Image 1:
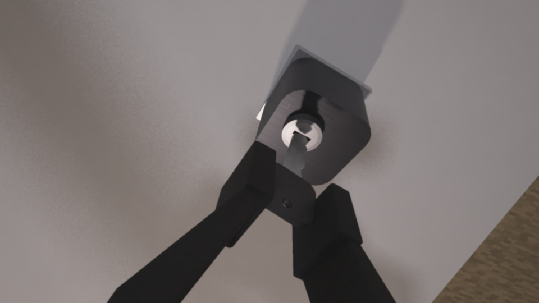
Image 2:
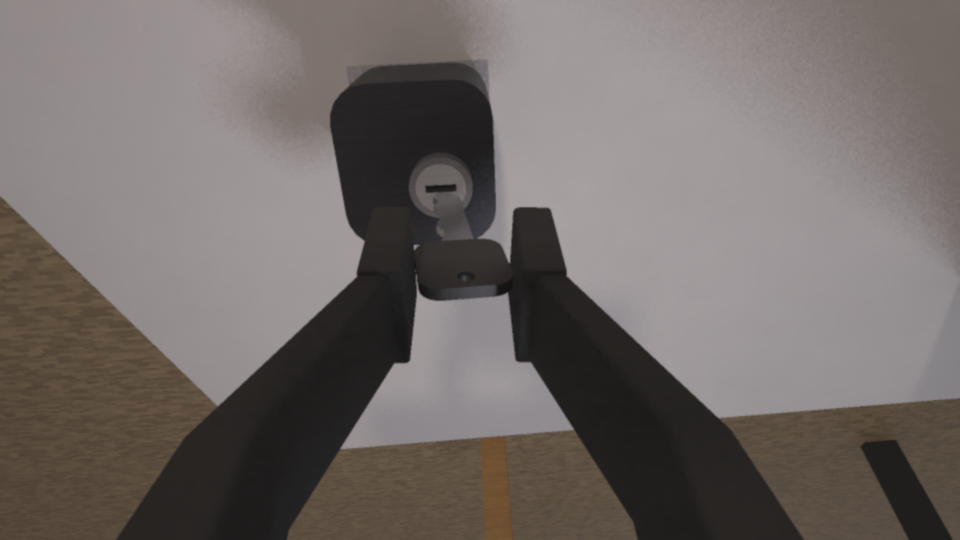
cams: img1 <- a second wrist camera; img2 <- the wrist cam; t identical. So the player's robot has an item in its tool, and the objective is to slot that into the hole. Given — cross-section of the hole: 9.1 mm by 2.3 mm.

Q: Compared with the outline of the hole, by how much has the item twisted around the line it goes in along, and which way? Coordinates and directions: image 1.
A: Clockwise, 3°.

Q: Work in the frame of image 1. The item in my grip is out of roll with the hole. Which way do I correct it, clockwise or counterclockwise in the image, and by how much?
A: Counterclockwise, by 3°.

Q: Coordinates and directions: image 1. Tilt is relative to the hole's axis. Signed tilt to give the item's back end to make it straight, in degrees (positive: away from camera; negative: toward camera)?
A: +7°

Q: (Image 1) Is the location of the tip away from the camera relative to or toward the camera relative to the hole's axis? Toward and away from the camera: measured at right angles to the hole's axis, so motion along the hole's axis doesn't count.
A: Toward

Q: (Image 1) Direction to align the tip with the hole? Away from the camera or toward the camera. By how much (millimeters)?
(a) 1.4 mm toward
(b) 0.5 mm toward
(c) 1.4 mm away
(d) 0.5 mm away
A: c

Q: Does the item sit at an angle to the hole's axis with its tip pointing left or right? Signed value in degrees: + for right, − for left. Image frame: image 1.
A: 5
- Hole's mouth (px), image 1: [301, 136]
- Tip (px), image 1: [302, 136]
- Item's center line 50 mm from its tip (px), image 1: [282, 212]
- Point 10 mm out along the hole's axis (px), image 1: [300, 149]
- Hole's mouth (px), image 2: [440, 188]
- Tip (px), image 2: [442, 195]
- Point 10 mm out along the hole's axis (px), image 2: [439, 200]
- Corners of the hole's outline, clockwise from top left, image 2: [425, 185], [456, 183], [456, 191], [425, 193]
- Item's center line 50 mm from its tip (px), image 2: [468, 290]
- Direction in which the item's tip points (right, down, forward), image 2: [-0.17, -0.52, 0.83]
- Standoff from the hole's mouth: 2.4 mm
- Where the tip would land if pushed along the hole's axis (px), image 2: [442, 192]
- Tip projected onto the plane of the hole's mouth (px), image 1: [302, 133]

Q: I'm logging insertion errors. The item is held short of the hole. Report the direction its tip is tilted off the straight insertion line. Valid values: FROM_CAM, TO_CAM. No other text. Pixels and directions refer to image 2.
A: TO_CAM
